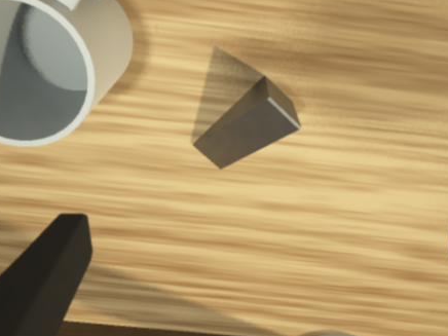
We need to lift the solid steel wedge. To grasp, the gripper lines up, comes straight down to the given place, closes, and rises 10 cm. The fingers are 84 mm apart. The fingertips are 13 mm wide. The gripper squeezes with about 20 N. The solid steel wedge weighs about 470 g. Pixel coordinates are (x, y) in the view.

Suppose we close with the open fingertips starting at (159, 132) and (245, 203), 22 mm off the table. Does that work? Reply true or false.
false
